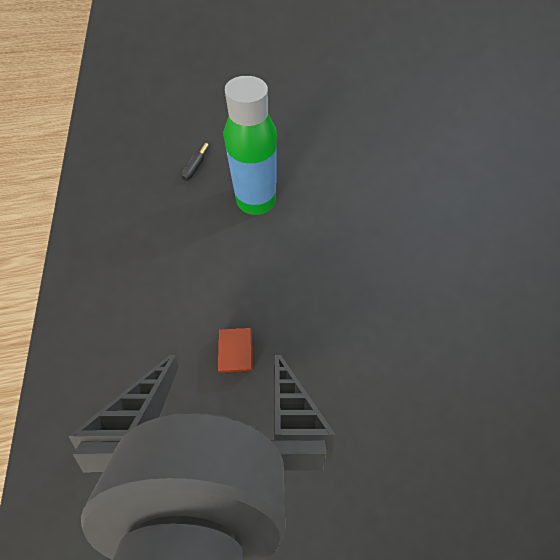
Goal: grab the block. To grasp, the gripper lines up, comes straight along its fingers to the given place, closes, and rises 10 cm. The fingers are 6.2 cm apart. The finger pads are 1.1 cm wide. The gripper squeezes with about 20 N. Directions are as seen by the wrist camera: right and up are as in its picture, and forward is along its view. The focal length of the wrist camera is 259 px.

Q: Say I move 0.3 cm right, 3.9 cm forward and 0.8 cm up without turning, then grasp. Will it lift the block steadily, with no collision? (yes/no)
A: yes

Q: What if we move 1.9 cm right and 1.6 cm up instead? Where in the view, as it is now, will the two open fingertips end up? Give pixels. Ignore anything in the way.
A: (207, 335) and (305, 336)

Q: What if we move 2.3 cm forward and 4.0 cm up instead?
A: (189, 296) and (275, 297)
